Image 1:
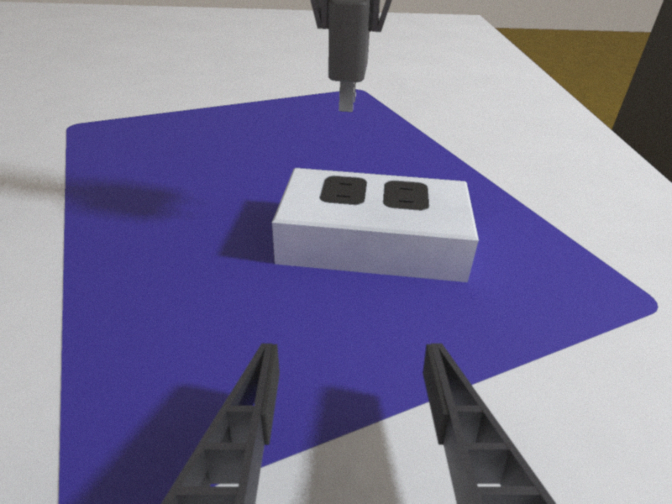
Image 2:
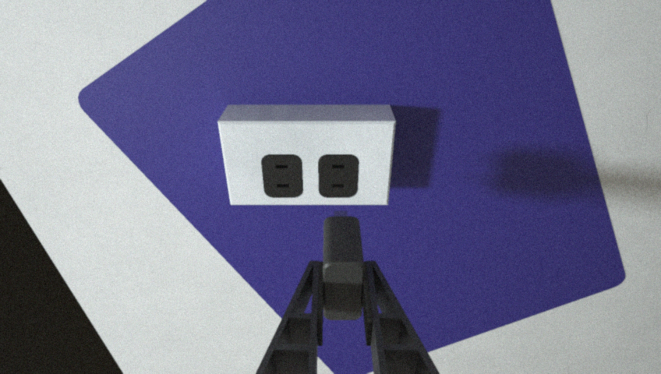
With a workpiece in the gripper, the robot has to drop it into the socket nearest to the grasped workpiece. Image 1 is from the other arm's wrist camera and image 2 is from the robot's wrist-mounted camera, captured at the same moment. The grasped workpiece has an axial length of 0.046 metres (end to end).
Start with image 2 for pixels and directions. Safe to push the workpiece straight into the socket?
Yes. It's lined up and straight, so guide it straight in.
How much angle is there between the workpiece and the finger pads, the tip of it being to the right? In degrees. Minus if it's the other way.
0
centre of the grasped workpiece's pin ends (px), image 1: (347, 106)
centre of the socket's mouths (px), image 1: (343, 189)
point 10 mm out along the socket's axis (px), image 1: (344, 172)
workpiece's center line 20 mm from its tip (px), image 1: (349, 61)
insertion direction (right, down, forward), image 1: [-0.03, 0.79, 0.61]
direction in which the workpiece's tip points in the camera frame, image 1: [-0.03, 0.79, 0.61]
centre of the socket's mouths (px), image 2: (338, 176)
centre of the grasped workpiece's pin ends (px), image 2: (340, 222)
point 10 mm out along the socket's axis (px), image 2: (338, 185)
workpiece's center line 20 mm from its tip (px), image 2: (341, 249)
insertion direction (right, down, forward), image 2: [0.00, -0.51, 0.86]
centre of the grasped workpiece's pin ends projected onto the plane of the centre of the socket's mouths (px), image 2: (338, 176)
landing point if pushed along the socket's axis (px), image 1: (343, 189)
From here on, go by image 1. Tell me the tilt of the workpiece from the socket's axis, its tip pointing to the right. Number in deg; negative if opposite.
0
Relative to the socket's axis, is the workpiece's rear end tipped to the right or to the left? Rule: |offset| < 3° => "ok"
ok
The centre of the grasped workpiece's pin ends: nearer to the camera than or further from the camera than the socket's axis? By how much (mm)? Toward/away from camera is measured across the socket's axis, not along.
0 mm
